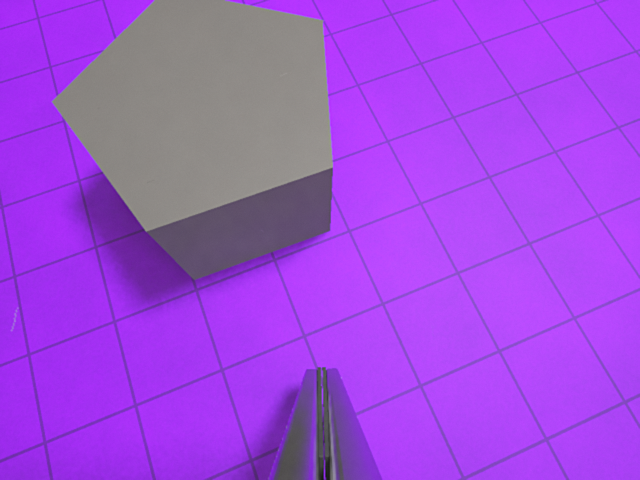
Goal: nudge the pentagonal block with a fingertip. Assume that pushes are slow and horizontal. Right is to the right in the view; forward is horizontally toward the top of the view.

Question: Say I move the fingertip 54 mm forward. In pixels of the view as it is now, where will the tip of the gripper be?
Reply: [323, 175]

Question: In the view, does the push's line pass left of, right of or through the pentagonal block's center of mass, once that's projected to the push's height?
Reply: Right of it

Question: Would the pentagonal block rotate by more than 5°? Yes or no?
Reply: Yes
